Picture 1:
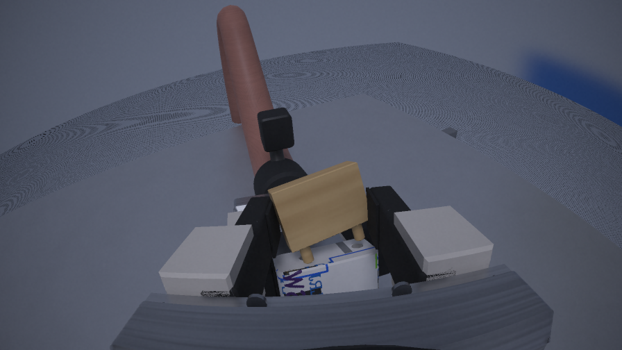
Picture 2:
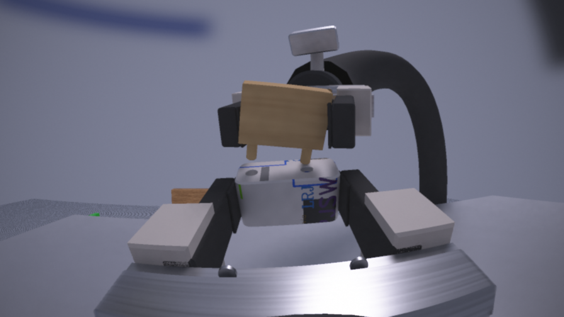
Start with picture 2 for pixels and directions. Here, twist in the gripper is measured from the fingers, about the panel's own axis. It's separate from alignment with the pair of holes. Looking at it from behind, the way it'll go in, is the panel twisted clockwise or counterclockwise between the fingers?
counterclockwise
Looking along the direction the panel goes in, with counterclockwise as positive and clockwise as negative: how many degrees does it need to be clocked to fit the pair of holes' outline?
-3°
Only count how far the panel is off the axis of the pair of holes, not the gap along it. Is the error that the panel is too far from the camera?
Yes
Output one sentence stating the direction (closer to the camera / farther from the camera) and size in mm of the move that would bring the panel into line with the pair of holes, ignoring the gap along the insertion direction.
Move it 5.7 mm closer to the camera.
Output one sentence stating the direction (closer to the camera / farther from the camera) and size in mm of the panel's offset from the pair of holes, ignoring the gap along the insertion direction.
The panel is 5.7 mm farther from the camera.
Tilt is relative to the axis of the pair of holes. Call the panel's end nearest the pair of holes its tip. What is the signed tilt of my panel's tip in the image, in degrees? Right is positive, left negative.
-10°
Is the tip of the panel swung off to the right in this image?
No.
